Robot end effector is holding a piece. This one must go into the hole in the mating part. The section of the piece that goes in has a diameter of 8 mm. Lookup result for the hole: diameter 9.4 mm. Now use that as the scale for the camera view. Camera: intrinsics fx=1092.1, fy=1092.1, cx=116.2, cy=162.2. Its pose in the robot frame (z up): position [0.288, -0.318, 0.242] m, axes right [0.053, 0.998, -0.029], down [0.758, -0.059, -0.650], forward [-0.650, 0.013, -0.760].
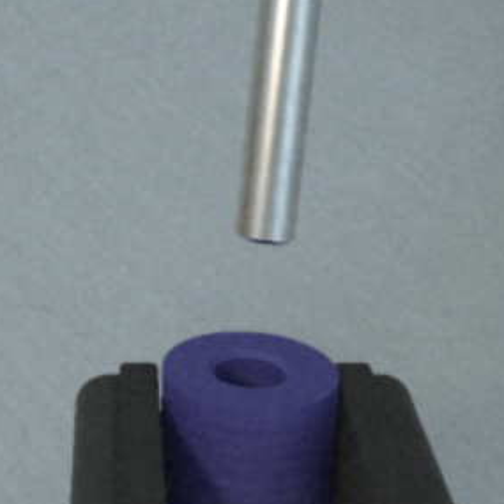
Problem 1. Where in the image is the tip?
(263, 239)
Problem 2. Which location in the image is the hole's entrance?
(249, 368)
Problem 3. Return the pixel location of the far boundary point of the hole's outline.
(250, 352)
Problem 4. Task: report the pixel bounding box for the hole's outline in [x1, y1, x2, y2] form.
[214, 352, 286, 385]
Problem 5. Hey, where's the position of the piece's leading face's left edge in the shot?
(237, 236)
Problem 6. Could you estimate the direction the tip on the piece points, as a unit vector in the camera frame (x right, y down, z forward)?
[-0.10, 0.99, 0.10]
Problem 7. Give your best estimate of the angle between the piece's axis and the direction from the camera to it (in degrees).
81°
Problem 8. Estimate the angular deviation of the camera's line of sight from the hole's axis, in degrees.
64°
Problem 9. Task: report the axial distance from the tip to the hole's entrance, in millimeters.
16 mm
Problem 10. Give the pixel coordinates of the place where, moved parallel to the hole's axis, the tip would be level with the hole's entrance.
(257, 351)
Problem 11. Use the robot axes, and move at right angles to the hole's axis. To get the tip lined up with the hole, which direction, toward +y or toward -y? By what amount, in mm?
-y, 2 mm
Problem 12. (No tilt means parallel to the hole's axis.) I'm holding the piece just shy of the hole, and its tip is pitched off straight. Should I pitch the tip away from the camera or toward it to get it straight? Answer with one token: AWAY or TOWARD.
AWAY
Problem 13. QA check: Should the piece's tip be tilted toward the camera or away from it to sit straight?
The tip should be tilted 11° away from the camera.
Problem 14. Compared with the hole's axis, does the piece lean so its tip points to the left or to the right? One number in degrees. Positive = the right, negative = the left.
-3
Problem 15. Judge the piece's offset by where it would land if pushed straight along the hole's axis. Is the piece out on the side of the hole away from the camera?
Yes
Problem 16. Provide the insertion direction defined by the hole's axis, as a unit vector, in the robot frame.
[0.55, -0.07, -0.83]
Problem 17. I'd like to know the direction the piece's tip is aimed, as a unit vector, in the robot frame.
[0.68, -0.15, -0.72]
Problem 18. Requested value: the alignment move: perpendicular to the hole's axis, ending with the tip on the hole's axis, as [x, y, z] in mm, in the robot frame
[4.0, -1.7, 2.7]
